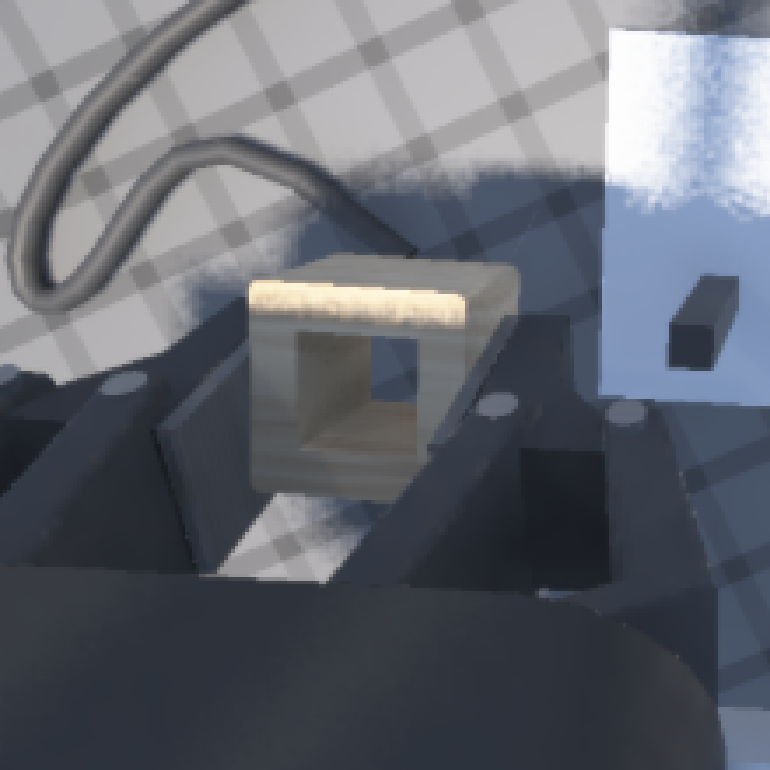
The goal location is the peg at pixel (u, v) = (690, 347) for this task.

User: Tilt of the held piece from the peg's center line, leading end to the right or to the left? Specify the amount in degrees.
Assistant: 2° right
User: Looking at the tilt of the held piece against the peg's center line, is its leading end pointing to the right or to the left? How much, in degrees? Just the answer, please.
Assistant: 2° right
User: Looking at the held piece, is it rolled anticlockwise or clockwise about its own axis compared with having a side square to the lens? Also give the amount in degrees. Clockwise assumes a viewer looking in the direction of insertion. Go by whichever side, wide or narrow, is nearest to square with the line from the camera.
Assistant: 35° clockwise
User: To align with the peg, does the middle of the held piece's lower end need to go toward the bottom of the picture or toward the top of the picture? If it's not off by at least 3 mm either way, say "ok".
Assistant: ok
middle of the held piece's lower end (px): (424, 352)
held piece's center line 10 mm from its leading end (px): (391, 373)
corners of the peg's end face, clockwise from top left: (668, 324), (714, 326), (712, 371), (666, 368)
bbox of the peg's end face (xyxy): [666, 324, 714, 371]
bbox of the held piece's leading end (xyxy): [331, 252, 520, 451]
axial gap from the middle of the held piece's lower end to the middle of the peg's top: 1.8 mm
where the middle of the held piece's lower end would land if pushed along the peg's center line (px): (429, 349)
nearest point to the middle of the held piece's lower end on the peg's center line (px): (688, 351)
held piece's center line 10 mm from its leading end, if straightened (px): (393, 373)
